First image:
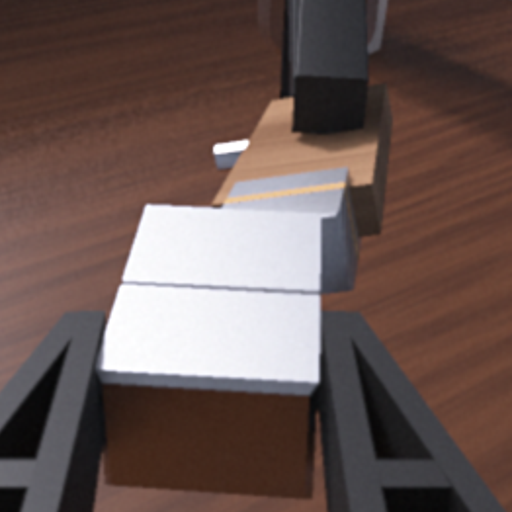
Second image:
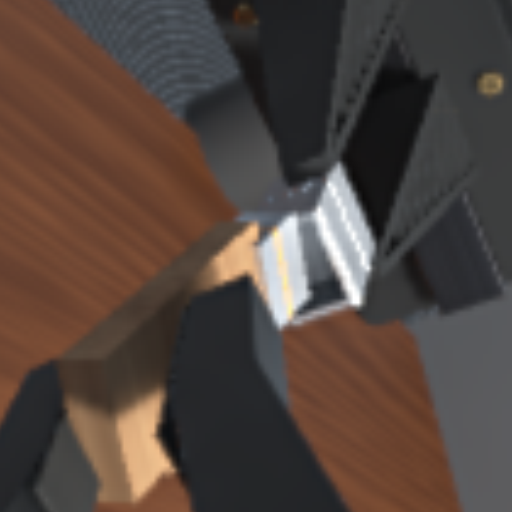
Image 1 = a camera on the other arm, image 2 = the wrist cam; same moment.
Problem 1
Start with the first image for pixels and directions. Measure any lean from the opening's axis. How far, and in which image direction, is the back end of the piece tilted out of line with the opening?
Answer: 7° to the right
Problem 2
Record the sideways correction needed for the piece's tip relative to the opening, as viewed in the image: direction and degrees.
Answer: Right, 7°
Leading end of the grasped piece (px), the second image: (276, 254)
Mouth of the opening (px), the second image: (303, 269)
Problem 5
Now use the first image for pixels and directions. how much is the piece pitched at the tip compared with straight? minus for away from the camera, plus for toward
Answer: +10°
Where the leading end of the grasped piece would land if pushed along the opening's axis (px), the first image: (280, 277)
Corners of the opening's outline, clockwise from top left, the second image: (257, 239), (312, 220), (348, 298), (294, 317)
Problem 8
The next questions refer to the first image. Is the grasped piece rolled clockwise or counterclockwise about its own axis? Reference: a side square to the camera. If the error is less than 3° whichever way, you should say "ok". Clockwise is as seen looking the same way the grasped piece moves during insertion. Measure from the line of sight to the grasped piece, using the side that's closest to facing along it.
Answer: Clockwise
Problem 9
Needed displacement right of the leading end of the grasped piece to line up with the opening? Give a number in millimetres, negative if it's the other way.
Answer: -5
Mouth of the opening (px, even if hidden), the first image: (233, 259)
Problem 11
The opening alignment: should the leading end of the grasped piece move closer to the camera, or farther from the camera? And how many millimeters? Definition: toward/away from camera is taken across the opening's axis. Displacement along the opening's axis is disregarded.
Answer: 2 mm closer
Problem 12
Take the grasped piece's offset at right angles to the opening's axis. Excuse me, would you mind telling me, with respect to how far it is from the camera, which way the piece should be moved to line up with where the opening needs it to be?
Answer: Nearer the camera
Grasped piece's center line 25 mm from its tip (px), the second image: (210, 320)
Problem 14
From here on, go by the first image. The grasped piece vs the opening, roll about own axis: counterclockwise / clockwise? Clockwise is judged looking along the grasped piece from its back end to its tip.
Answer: Clockwise
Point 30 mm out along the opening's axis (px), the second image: (270, 359)
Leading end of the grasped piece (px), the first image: (281, 261)
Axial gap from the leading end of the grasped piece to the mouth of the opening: 3 mm
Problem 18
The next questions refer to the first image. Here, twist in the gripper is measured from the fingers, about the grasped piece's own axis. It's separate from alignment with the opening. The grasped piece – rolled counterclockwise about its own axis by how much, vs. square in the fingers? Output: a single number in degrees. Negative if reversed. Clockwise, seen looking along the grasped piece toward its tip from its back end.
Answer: -17
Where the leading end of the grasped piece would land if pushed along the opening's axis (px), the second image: (279, 247)
